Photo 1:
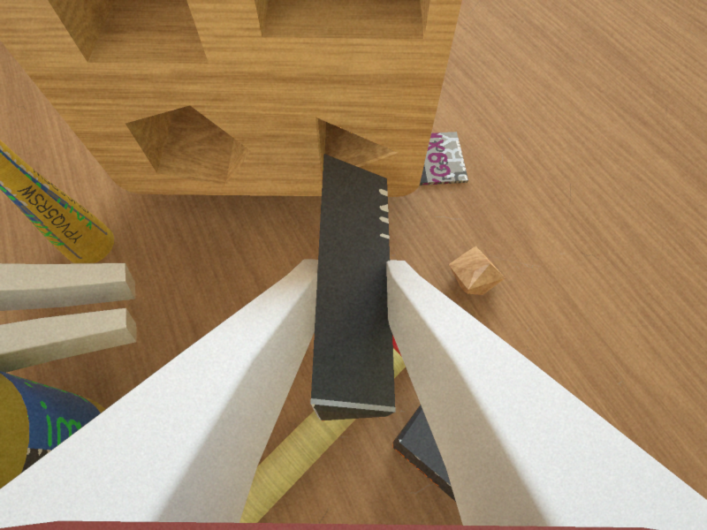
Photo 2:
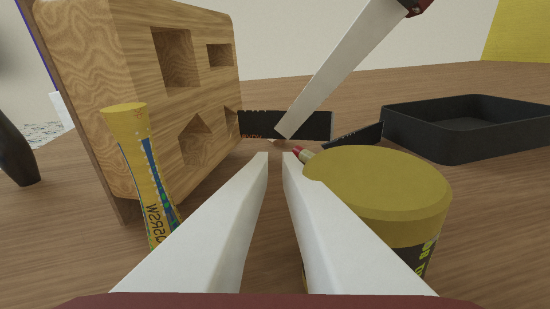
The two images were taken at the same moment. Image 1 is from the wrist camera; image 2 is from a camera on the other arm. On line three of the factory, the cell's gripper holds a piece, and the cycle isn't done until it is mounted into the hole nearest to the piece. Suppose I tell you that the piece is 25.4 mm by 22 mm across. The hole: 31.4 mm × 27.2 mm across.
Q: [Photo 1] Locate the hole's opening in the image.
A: (345, 152)

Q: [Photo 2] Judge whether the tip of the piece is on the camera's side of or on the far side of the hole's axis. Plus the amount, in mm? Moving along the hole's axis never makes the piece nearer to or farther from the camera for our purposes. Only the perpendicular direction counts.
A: far side, 1 mm

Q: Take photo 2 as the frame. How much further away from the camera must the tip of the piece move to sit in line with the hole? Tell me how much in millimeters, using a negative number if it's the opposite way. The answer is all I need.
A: -1

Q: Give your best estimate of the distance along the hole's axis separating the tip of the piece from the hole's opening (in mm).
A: 10 mm

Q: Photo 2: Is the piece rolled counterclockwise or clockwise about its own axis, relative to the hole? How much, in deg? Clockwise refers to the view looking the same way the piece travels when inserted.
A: 0°

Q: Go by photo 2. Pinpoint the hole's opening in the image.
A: (230, 120)

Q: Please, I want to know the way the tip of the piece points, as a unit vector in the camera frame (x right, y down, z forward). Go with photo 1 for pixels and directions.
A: [0.01, -0.89, 0.46]

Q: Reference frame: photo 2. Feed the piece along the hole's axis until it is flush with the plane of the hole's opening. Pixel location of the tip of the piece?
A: (231, 121)

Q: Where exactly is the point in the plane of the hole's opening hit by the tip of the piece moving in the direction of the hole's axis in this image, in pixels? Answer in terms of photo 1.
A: (346, 154)

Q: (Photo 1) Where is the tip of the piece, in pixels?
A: (346, 175)

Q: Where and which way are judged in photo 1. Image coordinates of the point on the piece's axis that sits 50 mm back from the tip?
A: (343, 304)

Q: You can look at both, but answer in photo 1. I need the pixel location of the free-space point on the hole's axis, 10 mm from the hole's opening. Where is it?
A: (344, 173)

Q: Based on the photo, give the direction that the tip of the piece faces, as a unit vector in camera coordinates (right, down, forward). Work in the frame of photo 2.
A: [-0.97, -0.06, 0.24]

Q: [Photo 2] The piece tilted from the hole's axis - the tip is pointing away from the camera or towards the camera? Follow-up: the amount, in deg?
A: 0°

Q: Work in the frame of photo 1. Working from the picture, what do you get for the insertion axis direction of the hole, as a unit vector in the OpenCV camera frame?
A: [0.01, -0.89, 0.45]

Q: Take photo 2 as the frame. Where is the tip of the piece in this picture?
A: (241, 121)

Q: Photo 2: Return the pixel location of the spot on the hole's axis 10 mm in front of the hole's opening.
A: (241, 120)

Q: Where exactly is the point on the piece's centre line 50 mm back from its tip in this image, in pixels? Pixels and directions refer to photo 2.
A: (295, 122)

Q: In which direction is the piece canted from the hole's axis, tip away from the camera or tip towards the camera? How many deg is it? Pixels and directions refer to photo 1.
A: 0°
